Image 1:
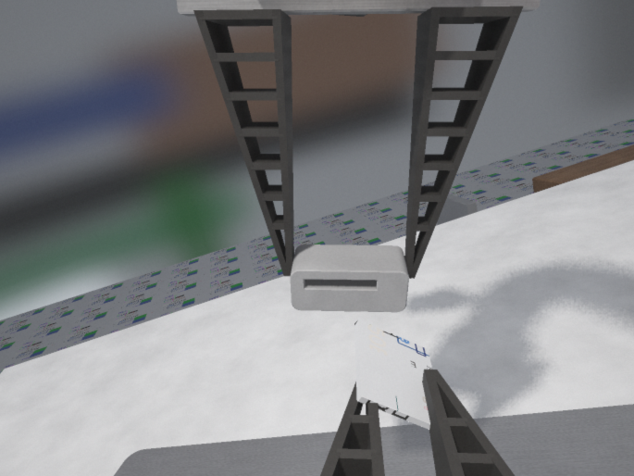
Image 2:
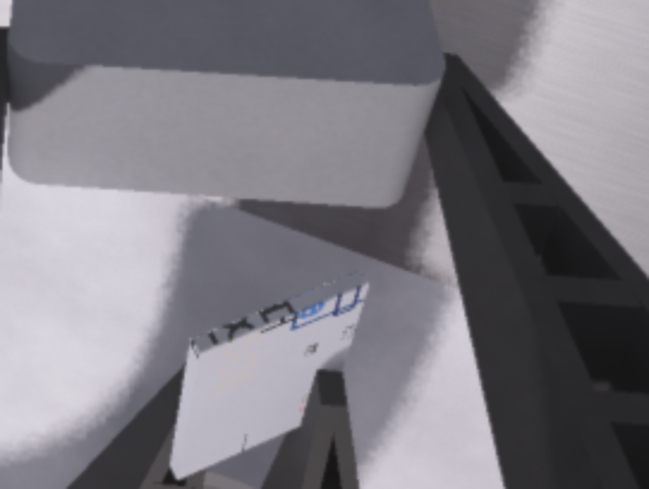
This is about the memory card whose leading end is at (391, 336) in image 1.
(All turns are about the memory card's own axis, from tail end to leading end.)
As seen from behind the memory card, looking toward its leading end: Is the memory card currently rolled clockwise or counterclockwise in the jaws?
Clockwise
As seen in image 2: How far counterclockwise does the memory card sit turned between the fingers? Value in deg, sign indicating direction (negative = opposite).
26.6
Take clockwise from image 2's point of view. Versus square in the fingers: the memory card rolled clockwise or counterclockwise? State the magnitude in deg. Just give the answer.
26.6° counterclockwise
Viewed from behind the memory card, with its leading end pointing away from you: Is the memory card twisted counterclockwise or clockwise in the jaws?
Clockwise
